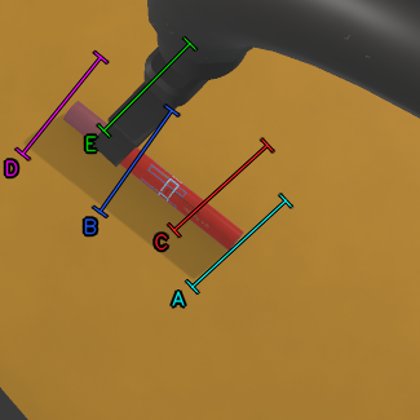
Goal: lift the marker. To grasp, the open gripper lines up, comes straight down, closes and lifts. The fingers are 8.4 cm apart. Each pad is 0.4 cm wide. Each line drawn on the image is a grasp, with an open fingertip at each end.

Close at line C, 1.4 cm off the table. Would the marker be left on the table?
Yes.
